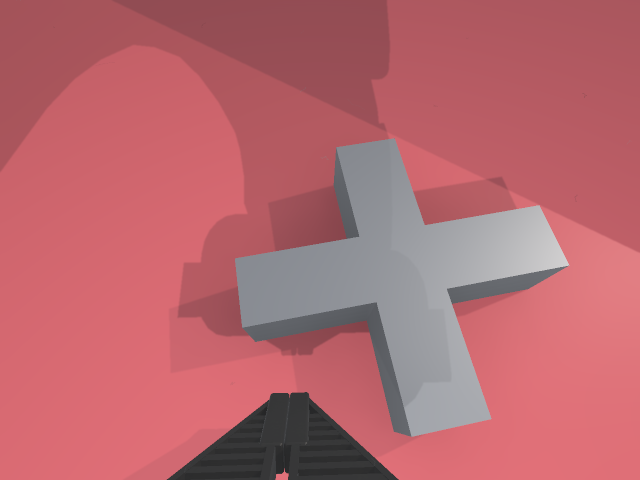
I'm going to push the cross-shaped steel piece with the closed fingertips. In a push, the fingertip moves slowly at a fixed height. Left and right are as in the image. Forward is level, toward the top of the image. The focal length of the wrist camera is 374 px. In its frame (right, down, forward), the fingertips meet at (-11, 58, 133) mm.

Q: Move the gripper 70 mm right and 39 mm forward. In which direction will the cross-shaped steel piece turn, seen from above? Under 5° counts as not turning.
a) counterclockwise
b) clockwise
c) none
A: a

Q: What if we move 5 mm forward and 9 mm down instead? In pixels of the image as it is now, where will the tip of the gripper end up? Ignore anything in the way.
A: (292, 389)

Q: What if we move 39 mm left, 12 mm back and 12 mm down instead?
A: (184, 440)

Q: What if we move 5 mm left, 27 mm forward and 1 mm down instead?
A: (278, 327)

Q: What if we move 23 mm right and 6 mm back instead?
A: (356, 423)

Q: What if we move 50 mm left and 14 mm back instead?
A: (140, 448)

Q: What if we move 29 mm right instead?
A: (371, 404)
